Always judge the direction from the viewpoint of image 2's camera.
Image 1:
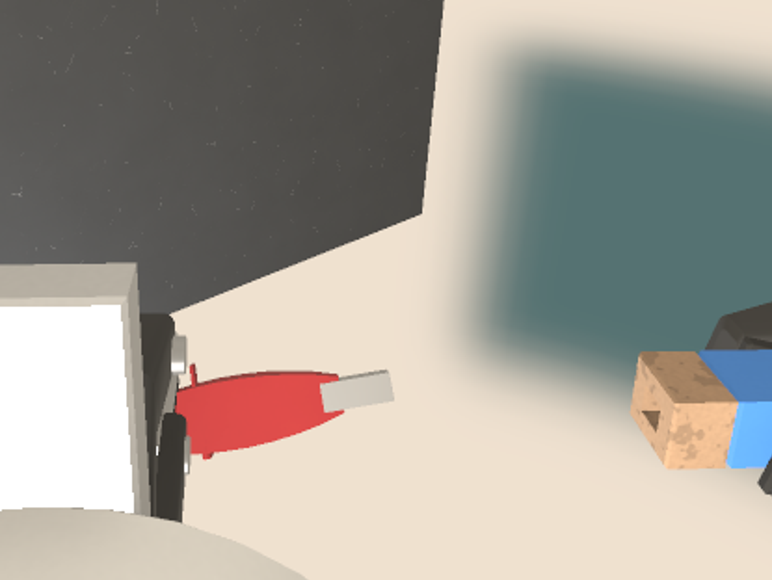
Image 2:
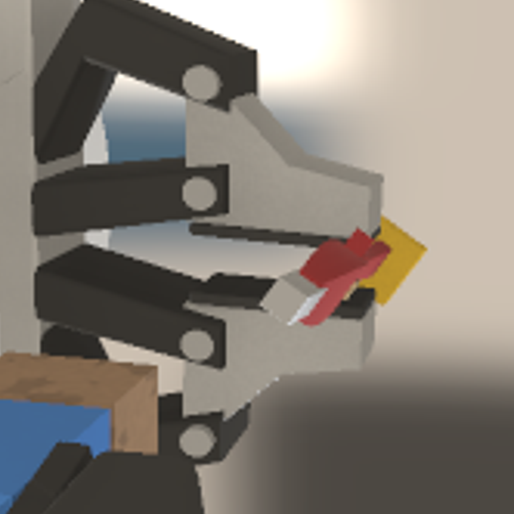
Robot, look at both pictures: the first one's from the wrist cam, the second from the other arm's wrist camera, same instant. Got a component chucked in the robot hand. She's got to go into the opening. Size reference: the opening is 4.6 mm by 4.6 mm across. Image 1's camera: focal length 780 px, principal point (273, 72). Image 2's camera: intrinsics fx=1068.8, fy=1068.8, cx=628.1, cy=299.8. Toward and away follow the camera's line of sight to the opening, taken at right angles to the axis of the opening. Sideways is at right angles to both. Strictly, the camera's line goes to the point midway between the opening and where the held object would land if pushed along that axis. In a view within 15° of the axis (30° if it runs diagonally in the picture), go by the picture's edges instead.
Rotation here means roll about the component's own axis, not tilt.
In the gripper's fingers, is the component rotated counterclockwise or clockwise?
Clockwise
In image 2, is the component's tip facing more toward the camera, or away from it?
Toward
